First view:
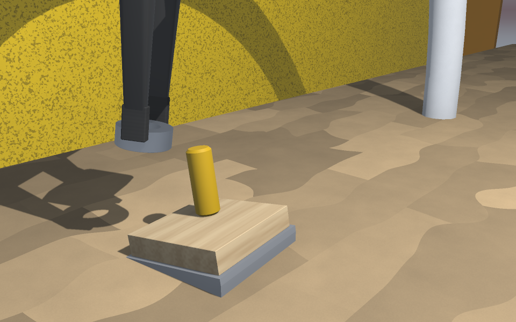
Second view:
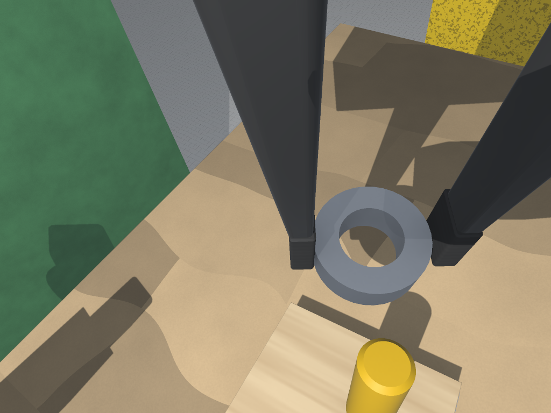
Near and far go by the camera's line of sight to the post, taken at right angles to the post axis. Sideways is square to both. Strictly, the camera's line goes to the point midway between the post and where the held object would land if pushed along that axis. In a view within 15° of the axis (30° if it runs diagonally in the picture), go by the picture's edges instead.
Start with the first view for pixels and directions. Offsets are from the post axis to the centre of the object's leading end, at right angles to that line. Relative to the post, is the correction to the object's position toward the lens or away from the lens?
Toward the lens
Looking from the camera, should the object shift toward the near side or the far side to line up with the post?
Near side
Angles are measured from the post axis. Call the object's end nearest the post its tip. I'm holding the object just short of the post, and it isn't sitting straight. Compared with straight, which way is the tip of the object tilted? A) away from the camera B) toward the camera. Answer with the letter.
A
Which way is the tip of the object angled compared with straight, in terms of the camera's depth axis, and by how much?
Away from the camera, 5°
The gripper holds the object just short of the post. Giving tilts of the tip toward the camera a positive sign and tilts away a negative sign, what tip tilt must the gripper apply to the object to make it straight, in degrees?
+5°
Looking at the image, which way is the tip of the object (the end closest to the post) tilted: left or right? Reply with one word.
left
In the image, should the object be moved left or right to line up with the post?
Right
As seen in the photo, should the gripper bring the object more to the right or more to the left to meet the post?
It should bring it more to the right.
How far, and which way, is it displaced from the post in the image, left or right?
33.2 mm left
